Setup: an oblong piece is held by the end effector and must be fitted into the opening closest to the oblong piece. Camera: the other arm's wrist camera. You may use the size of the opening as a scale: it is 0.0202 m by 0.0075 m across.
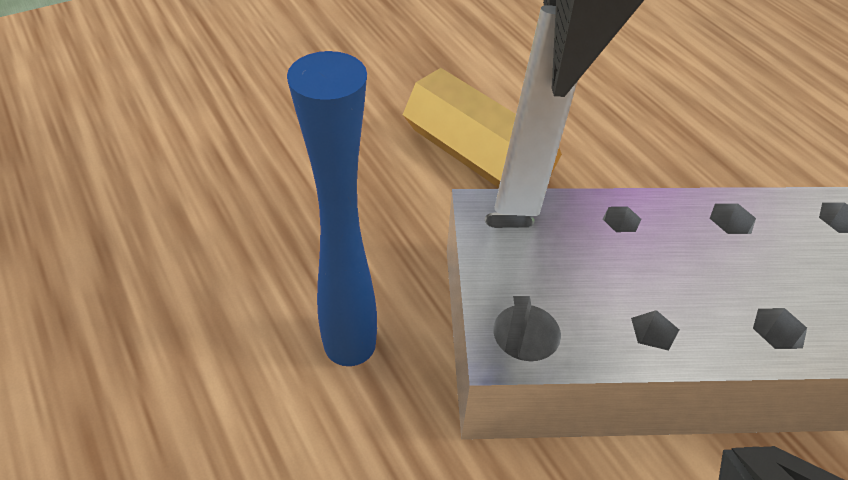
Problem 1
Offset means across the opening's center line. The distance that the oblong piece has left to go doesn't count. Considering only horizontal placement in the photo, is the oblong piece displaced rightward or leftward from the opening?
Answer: It's displaced rightward.

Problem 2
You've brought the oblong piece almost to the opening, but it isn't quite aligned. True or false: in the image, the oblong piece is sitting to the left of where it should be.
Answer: False

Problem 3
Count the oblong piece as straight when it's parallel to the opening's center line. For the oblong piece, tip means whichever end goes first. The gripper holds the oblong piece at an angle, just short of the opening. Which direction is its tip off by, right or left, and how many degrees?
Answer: Left, 3 degrees

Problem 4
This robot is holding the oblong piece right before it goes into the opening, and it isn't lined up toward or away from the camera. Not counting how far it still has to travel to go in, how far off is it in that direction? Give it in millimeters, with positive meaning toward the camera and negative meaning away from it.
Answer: -2.7 mm

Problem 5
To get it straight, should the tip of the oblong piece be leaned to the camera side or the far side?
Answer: Lean it 9° to the far side.

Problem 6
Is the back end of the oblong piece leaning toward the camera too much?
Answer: No
